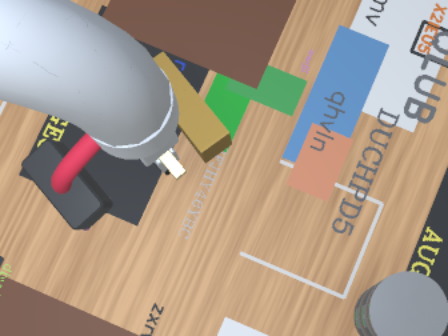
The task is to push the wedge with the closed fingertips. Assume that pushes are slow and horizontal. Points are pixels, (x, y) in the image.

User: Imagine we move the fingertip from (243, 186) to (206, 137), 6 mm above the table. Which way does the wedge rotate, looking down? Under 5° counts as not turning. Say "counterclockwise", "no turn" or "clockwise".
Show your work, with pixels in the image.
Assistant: In the image, it goes mostly up.
The center of mass is at (192, 116).
The push's line passes through the center of mass.
Pushing up, through the center of mass, slides it with almost no turn.
Answer: no turn
